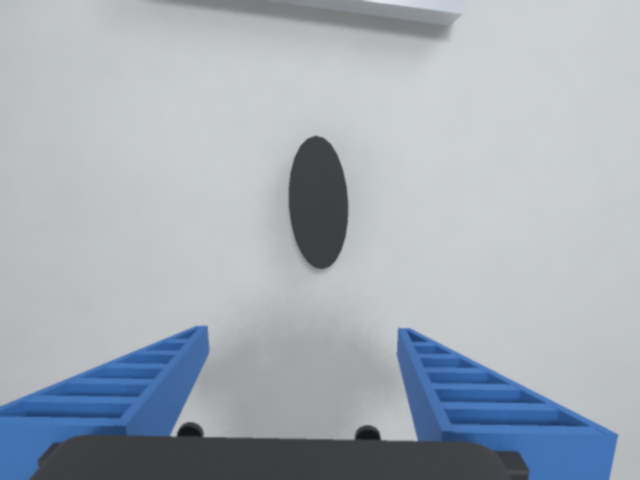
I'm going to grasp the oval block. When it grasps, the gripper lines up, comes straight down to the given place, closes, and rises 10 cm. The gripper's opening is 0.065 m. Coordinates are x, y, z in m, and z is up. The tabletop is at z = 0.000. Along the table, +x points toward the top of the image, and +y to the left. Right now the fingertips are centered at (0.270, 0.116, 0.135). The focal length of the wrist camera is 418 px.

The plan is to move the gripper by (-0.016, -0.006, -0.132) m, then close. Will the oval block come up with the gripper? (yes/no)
no

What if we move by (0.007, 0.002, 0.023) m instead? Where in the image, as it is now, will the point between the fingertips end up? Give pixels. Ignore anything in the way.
(289, 355)

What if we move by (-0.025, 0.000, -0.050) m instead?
(310, 337)

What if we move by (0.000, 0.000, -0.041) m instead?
(308, 296)

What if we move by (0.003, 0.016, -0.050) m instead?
(274, 282)
